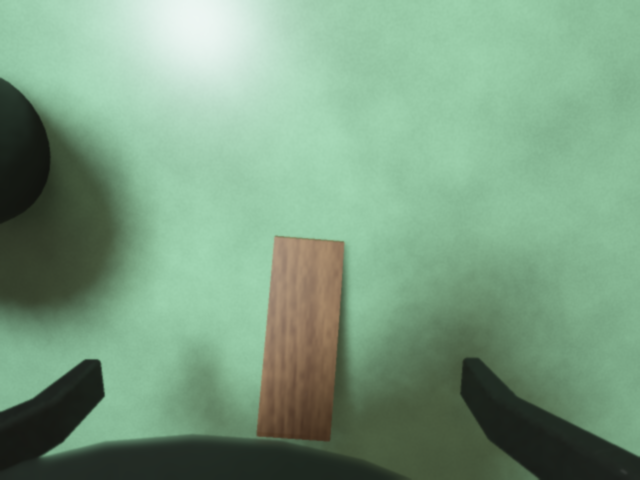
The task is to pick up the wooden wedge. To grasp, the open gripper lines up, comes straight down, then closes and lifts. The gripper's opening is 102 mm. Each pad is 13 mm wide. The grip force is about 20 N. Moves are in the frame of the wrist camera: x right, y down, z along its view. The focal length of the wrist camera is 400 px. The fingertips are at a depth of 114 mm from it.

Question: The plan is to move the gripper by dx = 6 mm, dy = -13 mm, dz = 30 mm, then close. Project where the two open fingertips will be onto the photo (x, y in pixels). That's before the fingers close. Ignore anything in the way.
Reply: (164, 313) and (447, 312)

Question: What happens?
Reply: The fingers miss it, and close on air.
